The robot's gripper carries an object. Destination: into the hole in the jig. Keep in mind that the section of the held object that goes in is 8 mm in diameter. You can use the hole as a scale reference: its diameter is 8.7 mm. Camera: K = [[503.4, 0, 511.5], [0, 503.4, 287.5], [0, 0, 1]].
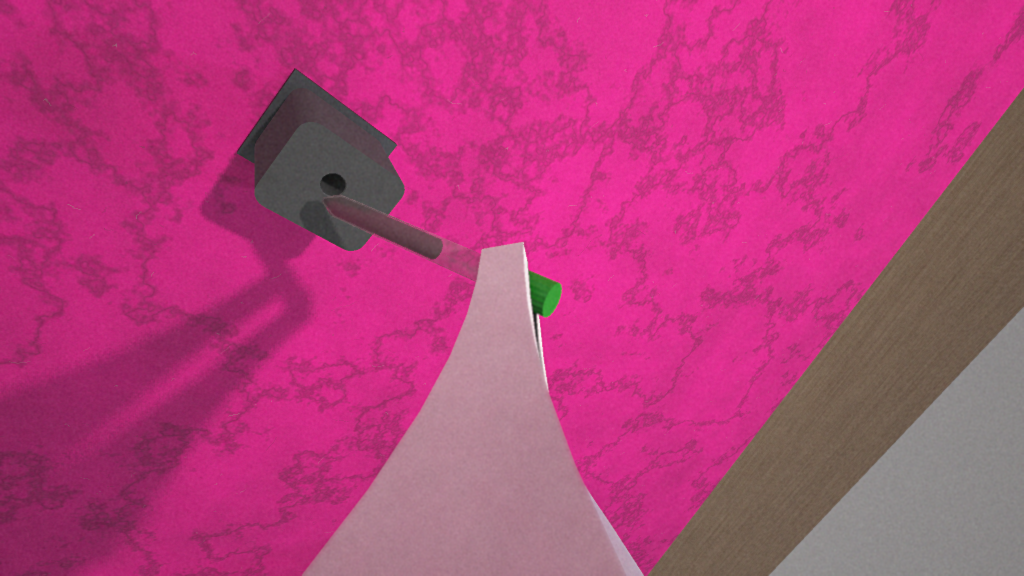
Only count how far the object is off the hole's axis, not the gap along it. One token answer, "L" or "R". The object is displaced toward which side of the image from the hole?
L
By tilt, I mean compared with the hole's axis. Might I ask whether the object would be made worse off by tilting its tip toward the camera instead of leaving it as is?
Yes
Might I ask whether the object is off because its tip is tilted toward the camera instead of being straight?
Yes
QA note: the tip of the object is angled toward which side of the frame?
Left
